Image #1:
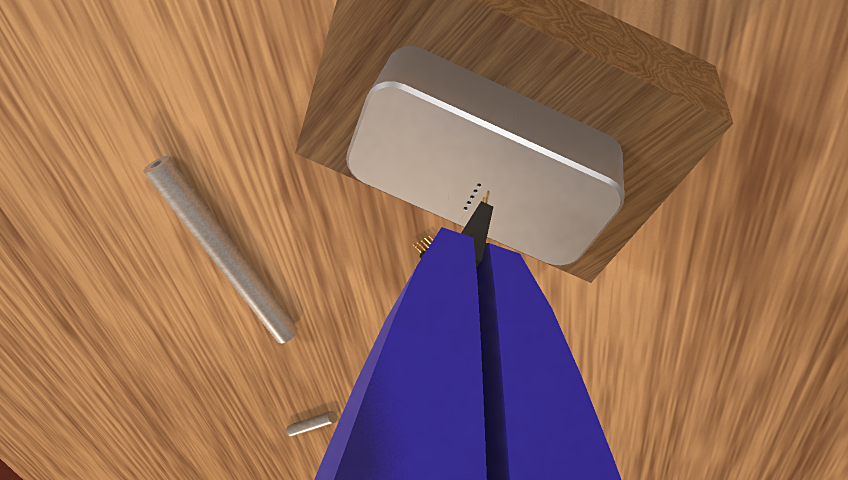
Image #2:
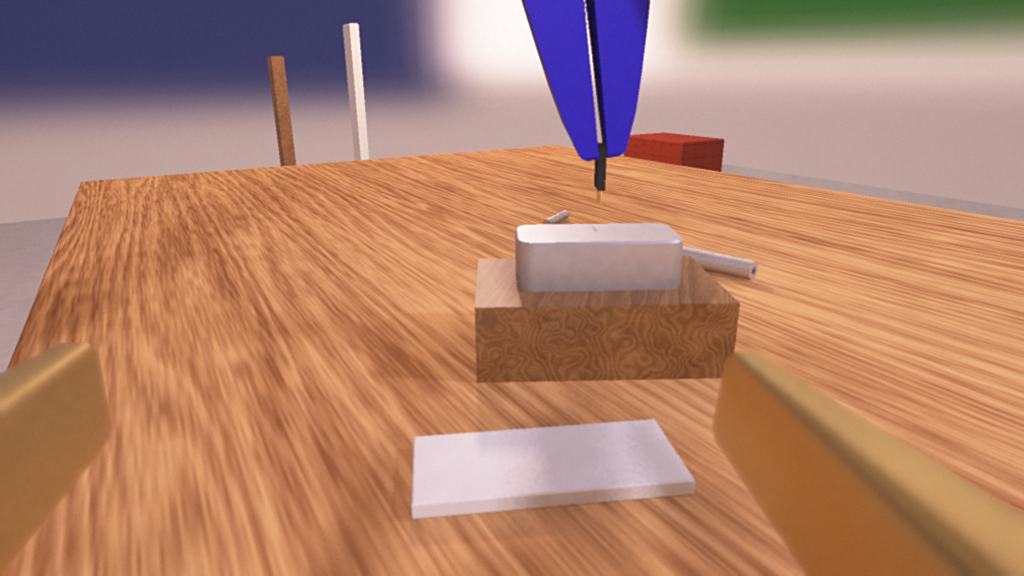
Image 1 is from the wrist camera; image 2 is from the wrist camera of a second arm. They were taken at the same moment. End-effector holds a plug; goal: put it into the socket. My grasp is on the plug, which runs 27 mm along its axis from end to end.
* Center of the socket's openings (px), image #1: [472, 197]
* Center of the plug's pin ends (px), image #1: [480, 205]
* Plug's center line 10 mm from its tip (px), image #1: [474, 228]
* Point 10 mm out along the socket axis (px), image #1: [466, 218]
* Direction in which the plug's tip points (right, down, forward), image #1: [0.21, -0.64, 0.73]
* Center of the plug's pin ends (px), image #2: [598, 202]
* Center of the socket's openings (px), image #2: [594, 229]
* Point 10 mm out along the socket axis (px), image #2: [595, 209]
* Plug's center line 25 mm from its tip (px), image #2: [601, 149]
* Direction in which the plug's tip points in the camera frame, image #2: [0.01, 0.94, 0.33]
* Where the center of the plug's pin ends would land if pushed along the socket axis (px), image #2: [597, 234]
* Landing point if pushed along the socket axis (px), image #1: [488, 171]
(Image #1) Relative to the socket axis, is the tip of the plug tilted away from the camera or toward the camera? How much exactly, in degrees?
0 degrees
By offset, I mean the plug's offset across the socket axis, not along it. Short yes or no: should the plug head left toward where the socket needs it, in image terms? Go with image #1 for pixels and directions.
Yes
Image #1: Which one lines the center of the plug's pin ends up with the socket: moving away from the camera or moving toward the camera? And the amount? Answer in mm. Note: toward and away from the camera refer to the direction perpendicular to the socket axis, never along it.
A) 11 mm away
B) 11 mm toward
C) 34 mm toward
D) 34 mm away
A
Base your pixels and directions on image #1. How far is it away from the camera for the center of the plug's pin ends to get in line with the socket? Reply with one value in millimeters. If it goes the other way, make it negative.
11
